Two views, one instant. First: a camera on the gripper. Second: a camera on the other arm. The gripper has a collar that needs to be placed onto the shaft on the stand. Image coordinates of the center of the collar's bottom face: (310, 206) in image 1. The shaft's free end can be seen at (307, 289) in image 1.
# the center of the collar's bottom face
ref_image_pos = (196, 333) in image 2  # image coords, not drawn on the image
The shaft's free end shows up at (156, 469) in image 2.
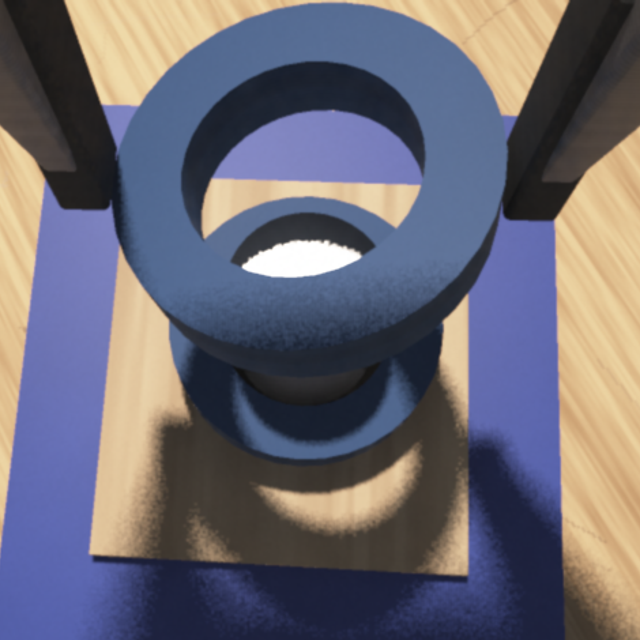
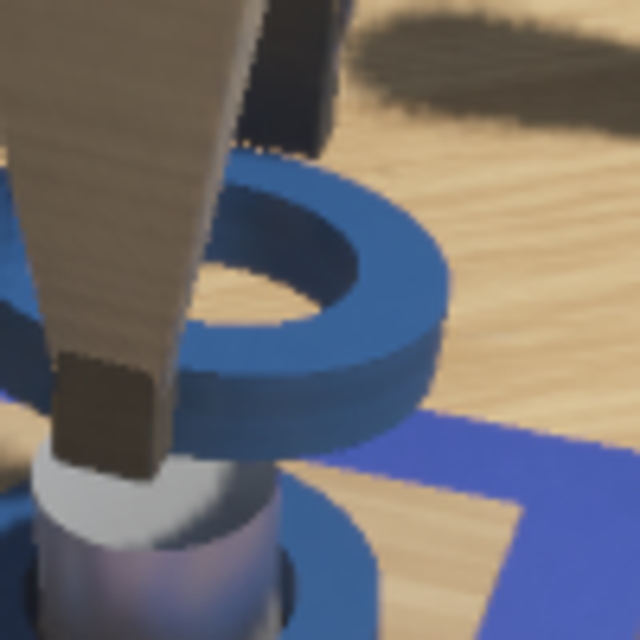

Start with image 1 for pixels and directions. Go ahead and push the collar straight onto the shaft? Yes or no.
No. Tilt the collar's back end 9.6° right and 4.8° towards the camera, pivoting on its leading end. Move the collar 5 mm towards the camera. Then push it straight on.
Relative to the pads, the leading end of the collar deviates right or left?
Right
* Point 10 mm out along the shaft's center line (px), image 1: (308, 264)
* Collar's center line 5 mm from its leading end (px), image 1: (304, 184)
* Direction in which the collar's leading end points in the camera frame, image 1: [0.20, 0.29, 0.94]
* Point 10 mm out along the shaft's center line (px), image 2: (153, 391)
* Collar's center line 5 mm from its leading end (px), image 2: (203, 287)
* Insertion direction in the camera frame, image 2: [-0.03, 0.73, 0.68]
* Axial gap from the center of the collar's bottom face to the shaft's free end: 18 mm
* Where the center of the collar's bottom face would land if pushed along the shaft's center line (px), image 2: (199, 478)
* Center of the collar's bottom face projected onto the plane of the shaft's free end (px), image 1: (307, 260)
